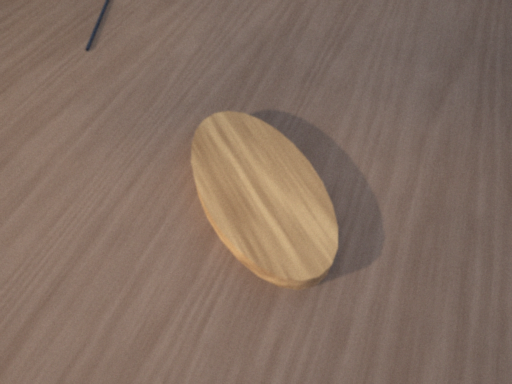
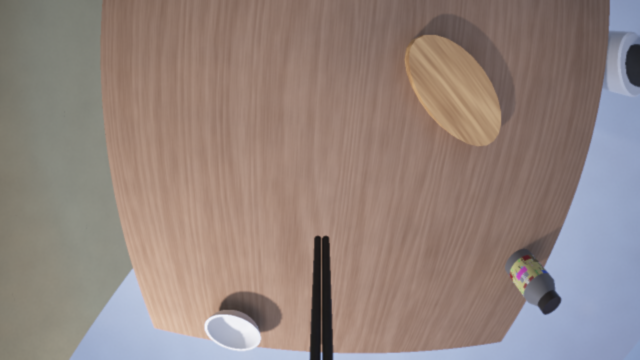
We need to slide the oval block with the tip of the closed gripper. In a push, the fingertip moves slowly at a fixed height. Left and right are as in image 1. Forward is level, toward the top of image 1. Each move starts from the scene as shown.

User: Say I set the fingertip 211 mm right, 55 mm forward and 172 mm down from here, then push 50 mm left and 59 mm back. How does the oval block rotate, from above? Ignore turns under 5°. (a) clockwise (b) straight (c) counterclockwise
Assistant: a

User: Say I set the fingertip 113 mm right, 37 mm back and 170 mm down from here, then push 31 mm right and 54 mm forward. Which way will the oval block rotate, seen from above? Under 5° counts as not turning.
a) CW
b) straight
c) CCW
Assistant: b

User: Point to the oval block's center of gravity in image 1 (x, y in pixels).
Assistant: (259, 189)

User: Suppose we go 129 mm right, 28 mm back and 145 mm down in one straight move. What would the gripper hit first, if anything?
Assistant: Nothing

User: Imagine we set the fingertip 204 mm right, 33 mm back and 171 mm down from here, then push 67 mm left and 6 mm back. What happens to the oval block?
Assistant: It slides, and turns clockwise by about 30° (seen from above).

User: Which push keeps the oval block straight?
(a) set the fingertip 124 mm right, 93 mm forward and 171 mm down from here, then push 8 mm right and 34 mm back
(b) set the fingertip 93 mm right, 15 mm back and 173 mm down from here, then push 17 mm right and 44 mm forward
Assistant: (a)

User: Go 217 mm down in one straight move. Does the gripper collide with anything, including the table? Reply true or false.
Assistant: true
